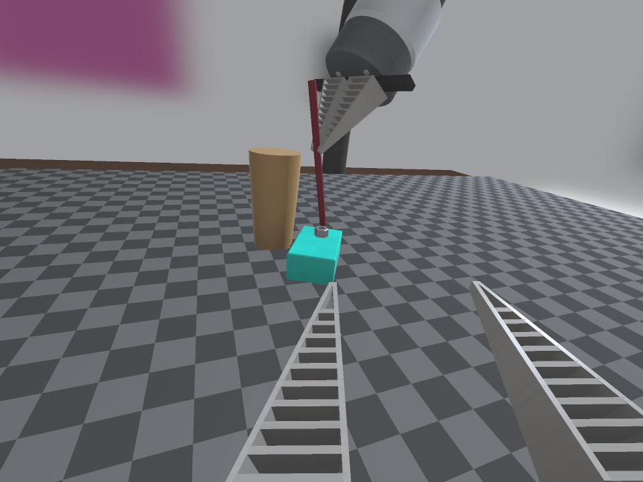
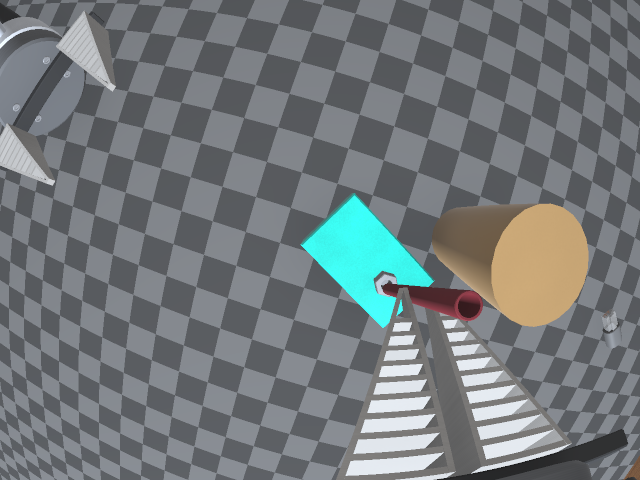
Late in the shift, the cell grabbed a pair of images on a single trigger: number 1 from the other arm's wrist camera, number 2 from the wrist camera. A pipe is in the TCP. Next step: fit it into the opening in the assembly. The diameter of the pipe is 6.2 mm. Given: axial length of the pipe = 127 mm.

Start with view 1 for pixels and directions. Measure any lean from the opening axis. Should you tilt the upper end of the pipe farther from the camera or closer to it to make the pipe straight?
farther
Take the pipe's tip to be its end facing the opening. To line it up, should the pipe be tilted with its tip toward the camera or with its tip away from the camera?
Tilt it 11° with its tip toward the camera.
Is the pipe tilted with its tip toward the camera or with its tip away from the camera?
It's tilted 11° with its tip away from the camera.
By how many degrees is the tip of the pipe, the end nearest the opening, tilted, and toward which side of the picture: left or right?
9° to the right
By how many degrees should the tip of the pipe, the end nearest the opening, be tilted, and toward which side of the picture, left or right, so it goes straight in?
9° to the left
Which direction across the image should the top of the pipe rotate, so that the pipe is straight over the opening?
Right
